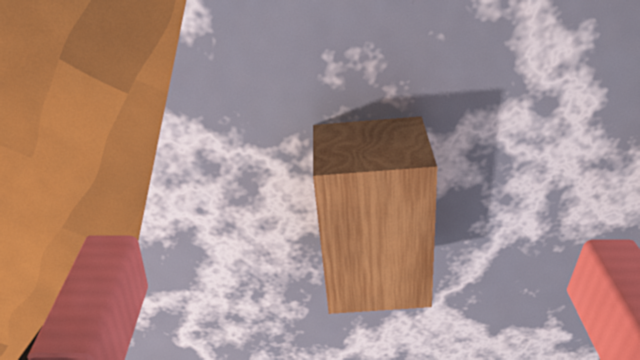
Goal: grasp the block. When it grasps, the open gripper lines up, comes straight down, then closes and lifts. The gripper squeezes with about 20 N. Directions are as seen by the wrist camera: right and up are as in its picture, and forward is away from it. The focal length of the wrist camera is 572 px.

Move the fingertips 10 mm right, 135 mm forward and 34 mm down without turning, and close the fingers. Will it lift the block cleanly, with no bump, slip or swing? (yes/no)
no
